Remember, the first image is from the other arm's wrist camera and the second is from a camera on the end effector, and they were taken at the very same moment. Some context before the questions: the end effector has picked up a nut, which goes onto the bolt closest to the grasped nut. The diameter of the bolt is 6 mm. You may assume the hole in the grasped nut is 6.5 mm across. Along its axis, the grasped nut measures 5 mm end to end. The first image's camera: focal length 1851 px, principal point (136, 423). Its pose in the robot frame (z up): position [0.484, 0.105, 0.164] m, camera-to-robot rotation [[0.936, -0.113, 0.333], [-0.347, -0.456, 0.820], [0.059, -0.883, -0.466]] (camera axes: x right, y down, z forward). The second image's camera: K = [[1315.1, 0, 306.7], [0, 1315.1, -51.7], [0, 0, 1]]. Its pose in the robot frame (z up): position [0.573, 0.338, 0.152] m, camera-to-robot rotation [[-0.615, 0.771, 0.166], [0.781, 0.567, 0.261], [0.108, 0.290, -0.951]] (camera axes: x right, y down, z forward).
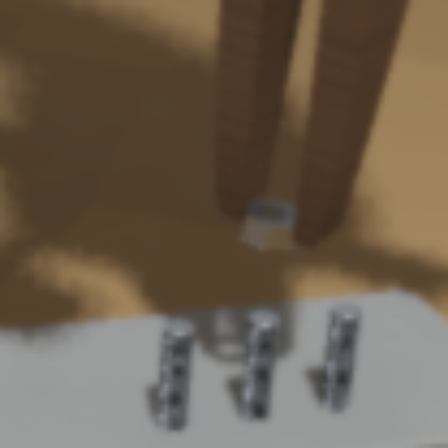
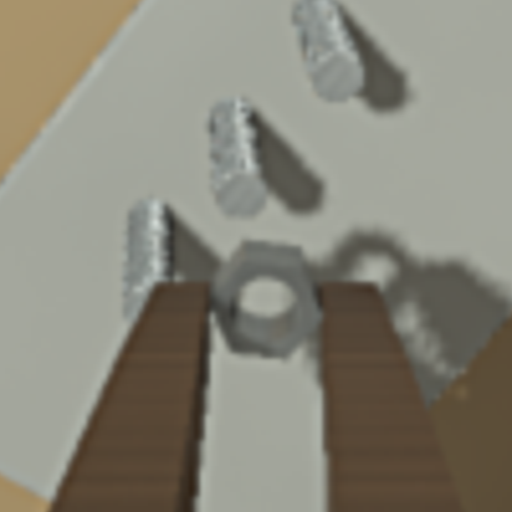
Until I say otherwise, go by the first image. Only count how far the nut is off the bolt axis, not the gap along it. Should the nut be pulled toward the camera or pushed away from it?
pulled
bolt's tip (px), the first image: (264, 317)
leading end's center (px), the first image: (270, 237)
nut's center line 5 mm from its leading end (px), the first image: (273, 213)
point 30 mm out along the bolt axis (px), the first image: (279, 162)
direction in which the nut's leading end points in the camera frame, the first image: [-0.10, 0.82, 0.56]
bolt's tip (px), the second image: (241, 195)
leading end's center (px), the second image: (266, 285)
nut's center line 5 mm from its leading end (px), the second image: (265, 310)
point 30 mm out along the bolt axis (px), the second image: (262, 357)
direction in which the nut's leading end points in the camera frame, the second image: [-0.01, -0.22, 0.98]
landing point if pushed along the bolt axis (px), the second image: (255, 214)
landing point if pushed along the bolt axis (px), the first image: (262, 310)
